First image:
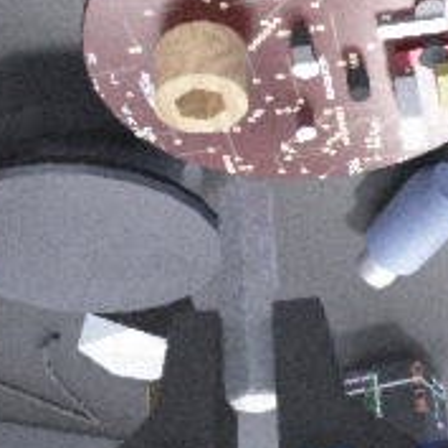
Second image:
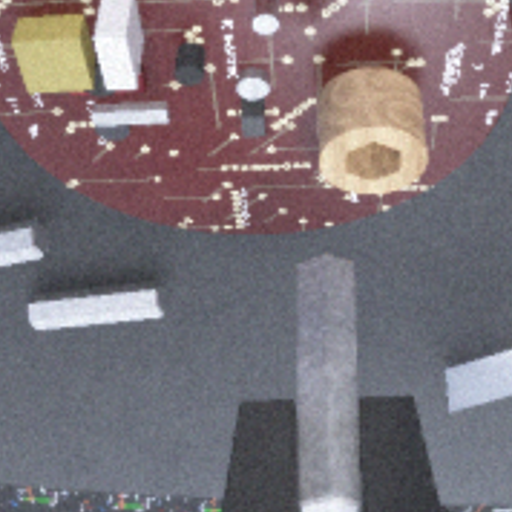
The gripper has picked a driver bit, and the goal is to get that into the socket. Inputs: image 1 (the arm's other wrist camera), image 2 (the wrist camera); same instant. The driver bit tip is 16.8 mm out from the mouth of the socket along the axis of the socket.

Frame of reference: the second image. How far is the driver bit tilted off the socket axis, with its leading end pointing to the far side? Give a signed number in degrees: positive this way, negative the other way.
0
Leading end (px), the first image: [245, 189]
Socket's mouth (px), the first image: [200, 104]
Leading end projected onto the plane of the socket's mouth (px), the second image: [323, 163]
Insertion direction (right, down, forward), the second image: [-0.06, -0.85, 0.53]
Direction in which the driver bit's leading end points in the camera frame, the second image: [-0.04, -0.85, 0.53]
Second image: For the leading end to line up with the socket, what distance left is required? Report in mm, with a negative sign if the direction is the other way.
-6.9
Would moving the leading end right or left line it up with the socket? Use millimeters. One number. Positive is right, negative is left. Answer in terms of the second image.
6.9
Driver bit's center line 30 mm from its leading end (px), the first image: [255, 388]
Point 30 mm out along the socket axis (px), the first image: [199, 278]
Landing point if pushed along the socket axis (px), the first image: [243, 97]
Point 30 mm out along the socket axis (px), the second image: [386, 359]
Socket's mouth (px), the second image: [373, 162]
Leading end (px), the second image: [326, 268]
